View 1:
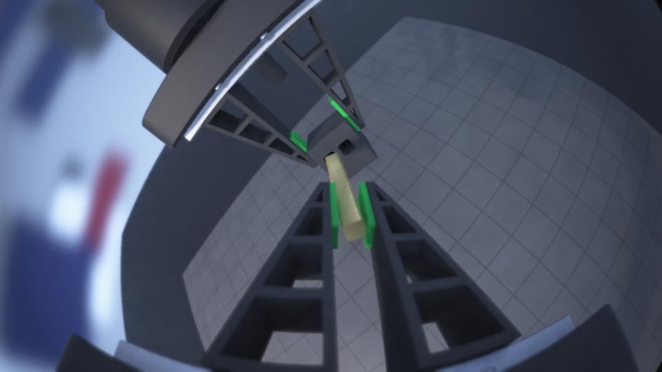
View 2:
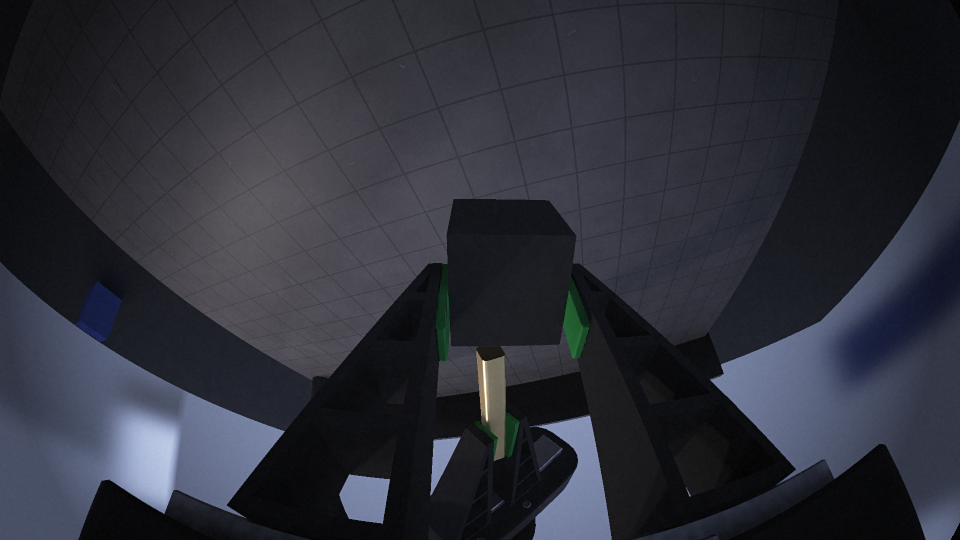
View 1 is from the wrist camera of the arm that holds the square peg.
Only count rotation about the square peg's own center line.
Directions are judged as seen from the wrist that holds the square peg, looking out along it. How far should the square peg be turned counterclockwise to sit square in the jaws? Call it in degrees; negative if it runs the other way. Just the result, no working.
-22
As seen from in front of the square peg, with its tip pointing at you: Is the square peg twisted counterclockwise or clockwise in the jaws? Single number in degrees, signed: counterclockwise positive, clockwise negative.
-22
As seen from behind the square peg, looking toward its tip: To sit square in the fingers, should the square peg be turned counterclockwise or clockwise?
clockwise
